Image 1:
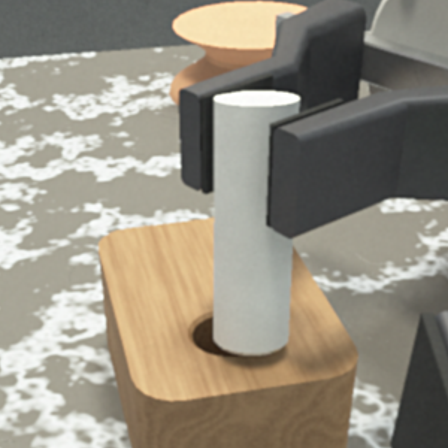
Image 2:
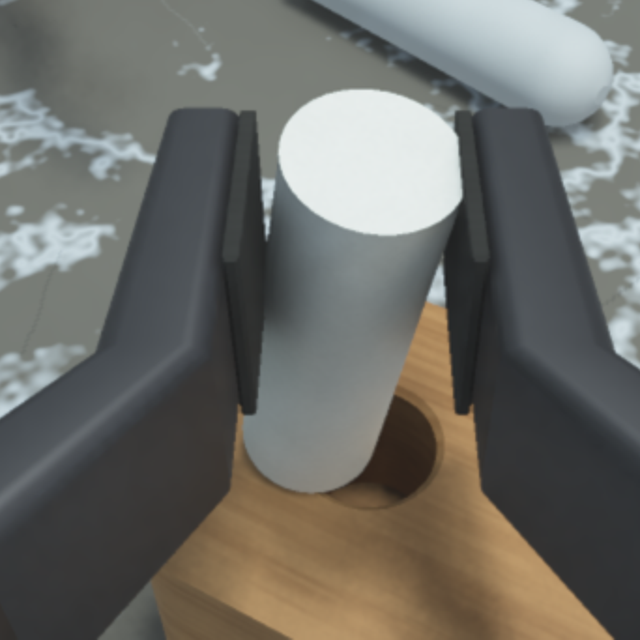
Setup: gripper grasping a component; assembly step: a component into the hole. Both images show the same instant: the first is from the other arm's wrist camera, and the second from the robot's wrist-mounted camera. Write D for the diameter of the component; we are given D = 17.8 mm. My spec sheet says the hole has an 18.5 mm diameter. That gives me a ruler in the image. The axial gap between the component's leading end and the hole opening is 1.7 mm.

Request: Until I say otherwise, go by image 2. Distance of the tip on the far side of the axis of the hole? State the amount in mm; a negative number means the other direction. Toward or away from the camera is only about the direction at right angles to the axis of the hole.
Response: 0.5
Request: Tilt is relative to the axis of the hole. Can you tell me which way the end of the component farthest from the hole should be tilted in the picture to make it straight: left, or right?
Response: Left
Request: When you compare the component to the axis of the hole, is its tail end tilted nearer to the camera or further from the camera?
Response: Nearer
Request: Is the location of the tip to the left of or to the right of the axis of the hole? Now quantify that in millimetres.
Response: Left, 8.0 mm
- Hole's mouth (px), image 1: (229, 332)
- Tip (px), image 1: (250, 341)
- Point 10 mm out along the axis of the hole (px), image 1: (229, 297)
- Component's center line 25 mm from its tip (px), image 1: (253, 240)
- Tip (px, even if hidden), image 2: (308, 432)
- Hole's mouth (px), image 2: (368, 441)
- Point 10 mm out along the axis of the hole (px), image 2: (369, 396)
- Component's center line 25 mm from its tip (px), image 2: (332, 333)
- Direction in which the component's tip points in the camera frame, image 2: [-0.14, 0.63, 0.76]
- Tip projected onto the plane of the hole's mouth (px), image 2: (309, 439)
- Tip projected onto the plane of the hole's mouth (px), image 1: (250, 346)
